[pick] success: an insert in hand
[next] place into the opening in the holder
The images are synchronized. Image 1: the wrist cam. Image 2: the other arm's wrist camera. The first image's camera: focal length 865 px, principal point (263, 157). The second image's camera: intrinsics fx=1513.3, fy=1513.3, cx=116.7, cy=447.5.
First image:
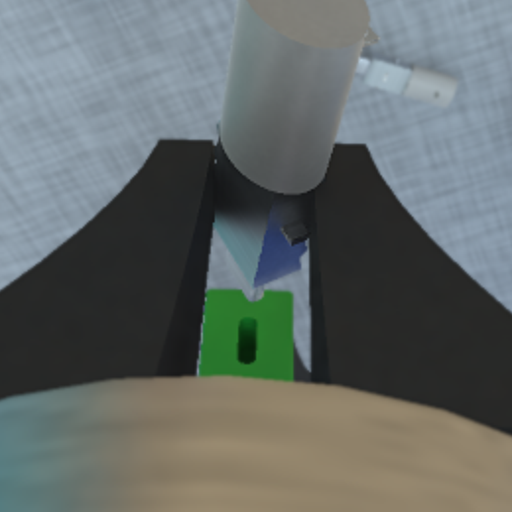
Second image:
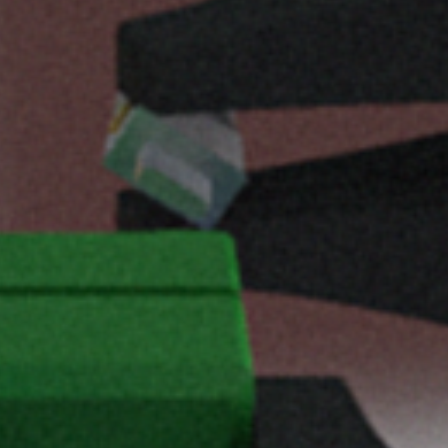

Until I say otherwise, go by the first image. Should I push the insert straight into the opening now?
No. Swing the insert's tail end 7° to the left and 3° further from the camera, pivoting on its leading end. Turn it 32° clockwise, as seen from its tail end. Shift the insert 0.007 m further from the camera. Then guide it straight in.
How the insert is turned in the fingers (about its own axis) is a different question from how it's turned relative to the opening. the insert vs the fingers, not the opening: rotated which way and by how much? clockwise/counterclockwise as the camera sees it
counterclockwise, 31°
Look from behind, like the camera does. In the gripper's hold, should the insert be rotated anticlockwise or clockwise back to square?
It should be rotated clockwise by 31 degrees.
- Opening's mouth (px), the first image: (247, 340)
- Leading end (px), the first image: (243, 279)
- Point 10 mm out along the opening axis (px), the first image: (246, 305)
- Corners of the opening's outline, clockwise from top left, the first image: (239, 317), (257, 317), (255, 364), (236, 363)
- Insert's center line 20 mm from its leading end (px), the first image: (263, 188)
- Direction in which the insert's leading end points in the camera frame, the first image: [-0.14, 0.65, 0.75]
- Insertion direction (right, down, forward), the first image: [-0.01, 0.69, 0.72]
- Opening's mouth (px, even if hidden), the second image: (101, 315)
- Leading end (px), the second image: (173, 193)
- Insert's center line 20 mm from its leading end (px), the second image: (175, 146)
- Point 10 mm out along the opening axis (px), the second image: (102, 264)
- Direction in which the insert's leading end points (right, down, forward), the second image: [-0.04, 0.41, -0.91]
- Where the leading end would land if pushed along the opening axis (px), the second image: (183, 315)
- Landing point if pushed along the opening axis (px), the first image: (245, 376)
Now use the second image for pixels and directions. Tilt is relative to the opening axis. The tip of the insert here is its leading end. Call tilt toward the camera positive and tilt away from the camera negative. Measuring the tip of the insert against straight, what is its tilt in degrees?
+8°
